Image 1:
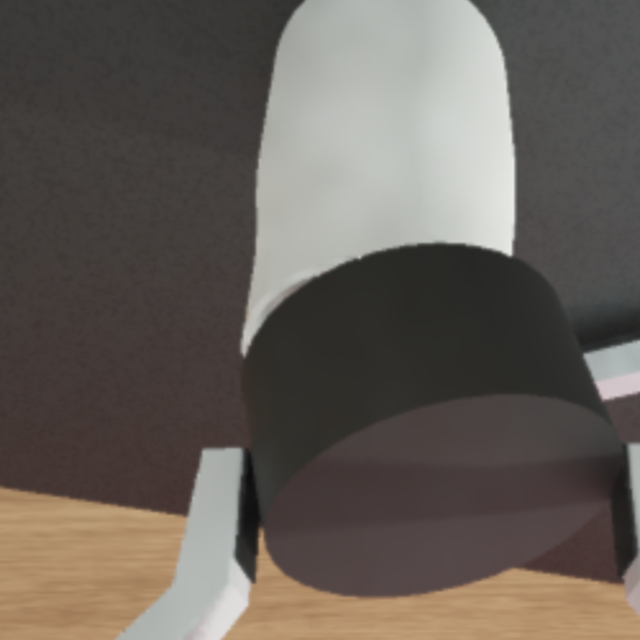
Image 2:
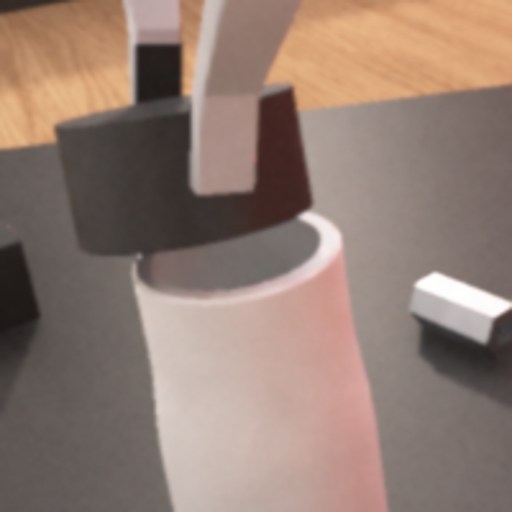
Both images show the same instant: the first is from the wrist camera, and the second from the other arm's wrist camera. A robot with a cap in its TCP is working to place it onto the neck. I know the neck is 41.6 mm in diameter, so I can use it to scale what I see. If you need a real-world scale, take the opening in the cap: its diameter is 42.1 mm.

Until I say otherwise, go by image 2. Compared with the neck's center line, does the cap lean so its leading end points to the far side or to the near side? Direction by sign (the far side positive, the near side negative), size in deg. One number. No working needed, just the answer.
-13

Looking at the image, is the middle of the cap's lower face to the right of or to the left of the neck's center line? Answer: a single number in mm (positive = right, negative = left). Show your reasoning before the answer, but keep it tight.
Leading end at [198, 223], neck at [236, 249]
Gap along the axis ≈ 5.8 mm
Pushed straight on, it lands at [203, 249]
Its miss has a component of 33.1 px left
Scale that way ≈ 5.08 px/mm
Offset = 33.1 / 5.08 = 6.5 mm
So: -6.5

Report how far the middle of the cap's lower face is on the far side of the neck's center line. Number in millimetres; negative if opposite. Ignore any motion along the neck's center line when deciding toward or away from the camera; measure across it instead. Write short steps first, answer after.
Image 2: leading end at [198, 223], neck at [236, 249]
Image 1: leading end at [407, 369], neck at [381, 367]
Let g be the gap along the axis, d the offset away from image 2's camera, and s the offset to the right in image 2
s ≈ -6.5 mm
In image 2 it looks 6.4 mm out along the axis: 0.91 g + 0.42 d + 0.01 s = 6.4
In image 1 it looks 3.7 mm across the axis (right is positive): 0.99 d - 0.11 s = 3.7
Solving: g = 5.7 mm, d = 3.0 mm
So: 3.0
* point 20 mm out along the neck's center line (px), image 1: [378, 475]
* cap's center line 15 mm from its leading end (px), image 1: [432, 454]
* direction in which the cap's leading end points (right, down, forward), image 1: [-0.24, -0.83, 0.51]
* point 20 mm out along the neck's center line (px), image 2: [220, 156]
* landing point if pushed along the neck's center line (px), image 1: [408, 339]

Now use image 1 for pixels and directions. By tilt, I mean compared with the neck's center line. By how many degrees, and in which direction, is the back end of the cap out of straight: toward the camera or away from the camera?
2°, away from the camera

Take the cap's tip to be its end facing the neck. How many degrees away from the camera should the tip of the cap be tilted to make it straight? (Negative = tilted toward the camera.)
2°
